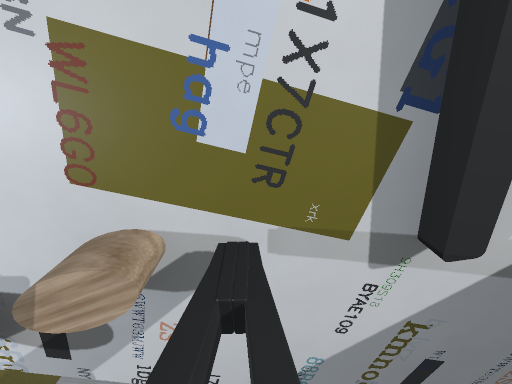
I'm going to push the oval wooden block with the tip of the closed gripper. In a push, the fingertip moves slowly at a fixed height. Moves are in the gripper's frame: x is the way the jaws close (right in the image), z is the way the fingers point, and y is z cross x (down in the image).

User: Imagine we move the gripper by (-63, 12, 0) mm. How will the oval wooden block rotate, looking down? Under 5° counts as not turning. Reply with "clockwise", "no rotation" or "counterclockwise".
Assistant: no rotation

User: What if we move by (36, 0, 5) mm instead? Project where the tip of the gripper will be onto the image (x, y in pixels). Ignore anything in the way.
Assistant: (293, 250)

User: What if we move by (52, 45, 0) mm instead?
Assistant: (311, 302)

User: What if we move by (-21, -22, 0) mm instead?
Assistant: (201, 227)

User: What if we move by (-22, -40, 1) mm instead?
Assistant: (196, 199)

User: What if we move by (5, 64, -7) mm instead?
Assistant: (247, 329)
